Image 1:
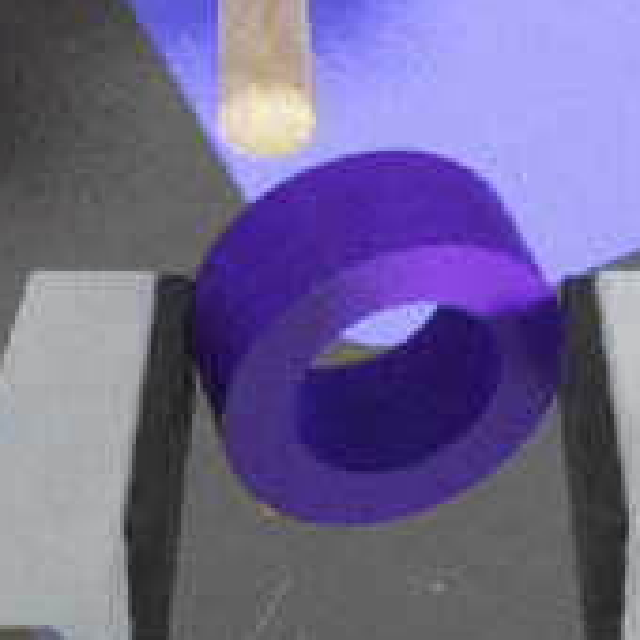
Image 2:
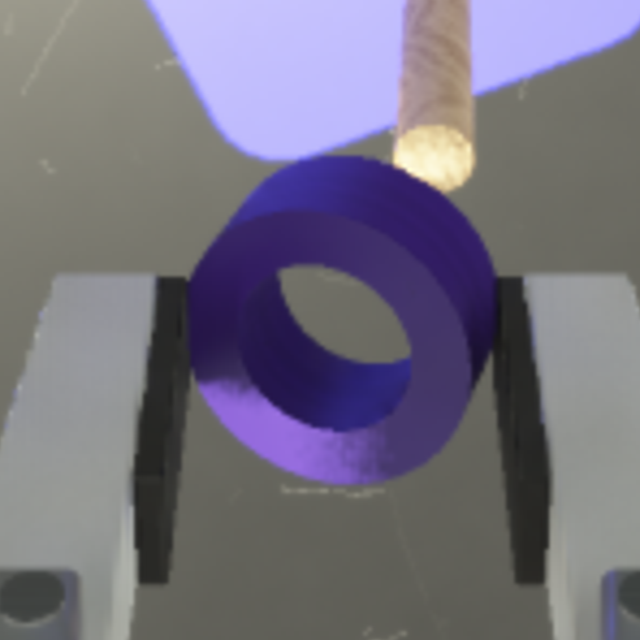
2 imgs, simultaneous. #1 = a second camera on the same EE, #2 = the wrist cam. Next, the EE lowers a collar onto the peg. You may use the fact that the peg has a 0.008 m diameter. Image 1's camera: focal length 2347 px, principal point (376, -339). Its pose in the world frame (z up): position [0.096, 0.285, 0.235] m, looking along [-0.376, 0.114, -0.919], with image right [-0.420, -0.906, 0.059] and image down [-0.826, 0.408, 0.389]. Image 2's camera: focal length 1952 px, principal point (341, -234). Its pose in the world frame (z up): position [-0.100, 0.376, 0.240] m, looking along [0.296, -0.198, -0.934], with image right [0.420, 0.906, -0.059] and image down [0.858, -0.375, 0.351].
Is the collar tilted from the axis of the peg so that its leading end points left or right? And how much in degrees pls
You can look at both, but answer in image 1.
14° left

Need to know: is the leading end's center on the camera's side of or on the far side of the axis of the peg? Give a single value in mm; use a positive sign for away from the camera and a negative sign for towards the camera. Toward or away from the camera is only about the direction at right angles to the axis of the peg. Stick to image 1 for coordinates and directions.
0

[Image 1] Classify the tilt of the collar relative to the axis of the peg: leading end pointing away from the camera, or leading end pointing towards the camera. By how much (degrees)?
6° towards

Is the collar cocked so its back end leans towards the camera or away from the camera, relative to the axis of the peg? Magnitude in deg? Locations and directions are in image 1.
6° away

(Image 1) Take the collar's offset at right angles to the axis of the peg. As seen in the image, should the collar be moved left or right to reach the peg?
Left

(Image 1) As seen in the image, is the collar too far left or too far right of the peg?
Too far right
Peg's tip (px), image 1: (265, 120)
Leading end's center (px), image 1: (352, 286)
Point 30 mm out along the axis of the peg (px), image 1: (272, 360)
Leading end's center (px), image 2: (361, 285)
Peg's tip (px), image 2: (433, 159)
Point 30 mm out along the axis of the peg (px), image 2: (428, 348)
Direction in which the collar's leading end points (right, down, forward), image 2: [0.31, -0.25, 0.92]
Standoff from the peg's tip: 22 mm
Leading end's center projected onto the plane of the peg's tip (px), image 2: (372, 155)
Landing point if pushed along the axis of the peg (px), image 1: (339, 120)
